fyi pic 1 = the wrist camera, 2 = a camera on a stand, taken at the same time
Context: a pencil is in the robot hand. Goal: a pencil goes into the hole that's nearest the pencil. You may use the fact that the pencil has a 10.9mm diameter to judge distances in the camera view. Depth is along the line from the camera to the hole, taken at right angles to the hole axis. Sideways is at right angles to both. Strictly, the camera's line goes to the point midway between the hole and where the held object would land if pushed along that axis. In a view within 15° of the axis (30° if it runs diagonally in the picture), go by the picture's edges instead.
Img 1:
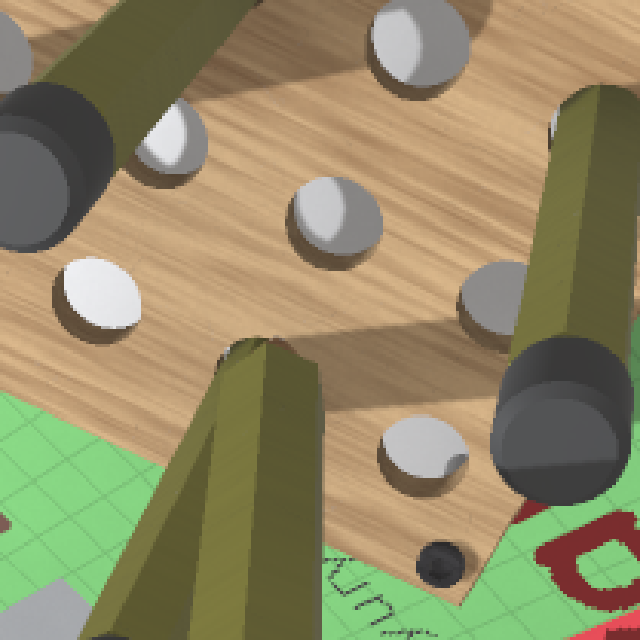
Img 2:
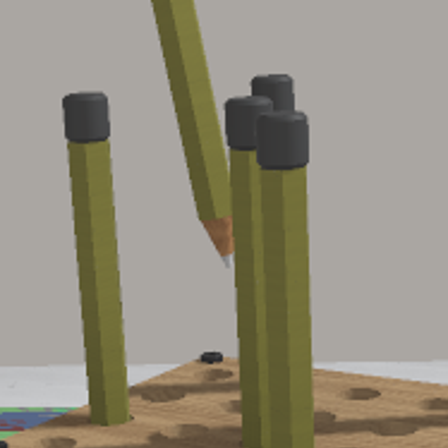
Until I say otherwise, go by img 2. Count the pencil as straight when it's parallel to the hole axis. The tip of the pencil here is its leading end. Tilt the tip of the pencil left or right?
Left
